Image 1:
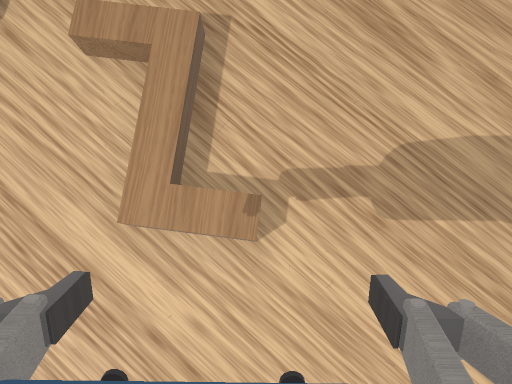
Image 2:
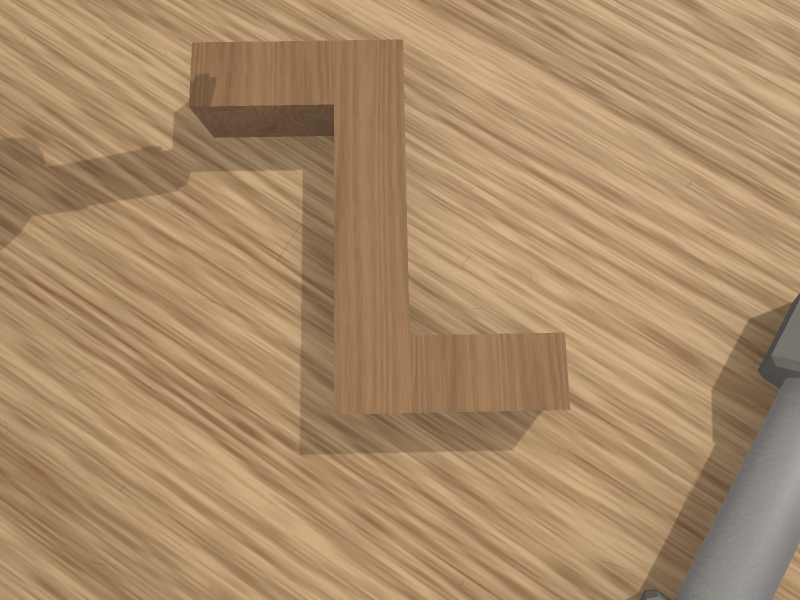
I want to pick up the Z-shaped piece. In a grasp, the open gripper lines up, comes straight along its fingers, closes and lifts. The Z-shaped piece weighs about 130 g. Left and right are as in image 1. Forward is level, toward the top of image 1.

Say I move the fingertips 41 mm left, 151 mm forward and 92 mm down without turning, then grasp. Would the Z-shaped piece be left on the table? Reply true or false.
false

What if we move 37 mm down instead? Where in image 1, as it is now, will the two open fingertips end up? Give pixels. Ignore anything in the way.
[128, 277] and [344, 280]

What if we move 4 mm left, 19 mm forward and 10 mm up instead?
[73, 235] and [365, 238]
